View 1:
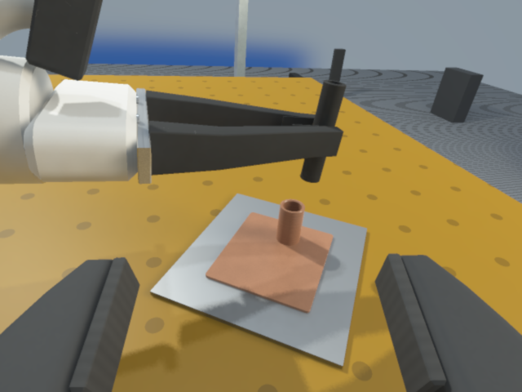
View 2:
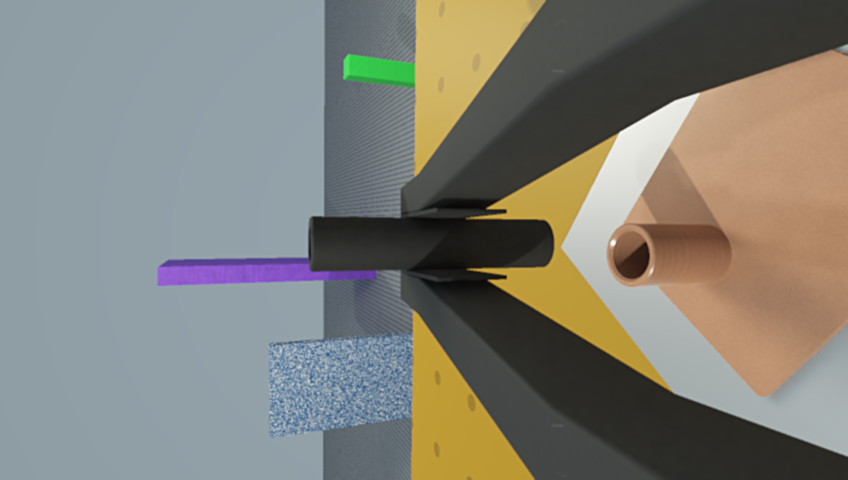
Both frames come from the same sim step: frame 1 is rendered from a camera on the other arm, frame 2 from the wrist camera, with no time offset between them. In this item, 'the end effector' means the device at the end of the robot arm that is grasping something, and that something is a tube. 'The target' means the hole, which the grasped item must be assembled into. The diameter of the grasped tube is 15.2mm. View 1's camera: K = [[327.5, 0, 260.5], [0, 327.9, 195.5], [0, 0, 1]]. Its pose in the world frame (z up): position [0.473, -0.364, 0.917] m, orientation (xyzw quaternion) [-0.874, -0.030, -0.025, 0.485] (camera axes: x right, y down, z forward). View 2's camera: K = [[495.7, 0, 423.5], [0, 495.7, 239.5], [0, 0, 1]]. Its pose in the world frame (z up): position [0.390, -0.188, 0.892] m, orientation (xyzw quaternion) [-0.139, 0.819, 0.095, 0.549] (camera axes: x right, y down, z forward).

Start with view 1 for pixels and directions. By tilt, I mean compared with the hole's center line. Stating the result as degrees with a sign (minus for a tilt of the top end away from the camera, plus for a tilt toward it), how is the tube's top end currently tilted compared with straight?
-2.3°
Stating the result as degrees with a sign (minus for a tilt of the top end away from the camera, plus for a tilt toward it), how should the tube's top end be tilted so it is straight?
+2.3°
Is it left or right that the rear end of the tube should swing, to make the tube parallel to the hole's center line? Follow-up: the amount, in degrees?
Left, 4.5°
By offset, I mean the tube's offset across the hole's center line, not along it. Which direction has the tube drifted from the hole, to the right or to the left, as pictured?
It has drifted to the right.
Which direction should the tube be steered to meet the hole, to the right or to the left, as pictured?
It should be steered to the left.
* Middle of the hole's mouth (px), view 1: (292, 205)
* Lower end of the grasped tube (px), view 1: (309, 178)
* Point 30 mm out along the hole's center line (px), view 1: (297, 172)
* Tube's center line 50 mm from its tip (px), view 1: (326, 114)
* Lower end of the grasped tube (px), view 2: (541, 243)
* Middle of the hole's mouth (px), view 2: (628, 255)
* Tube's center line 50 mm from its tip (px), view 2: (385, 243)
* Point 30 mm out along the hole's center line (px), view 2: (550, 256)
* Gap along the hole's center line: 26.4 mm
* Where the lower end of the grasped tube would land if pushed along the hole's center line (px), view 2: (607, 242)
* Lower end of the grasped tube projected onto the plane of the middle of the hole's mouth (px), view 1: (304, 206)
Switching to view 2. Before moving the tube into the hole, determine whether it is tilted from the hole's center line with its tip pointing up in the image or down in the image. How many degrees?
Down, 0.3°
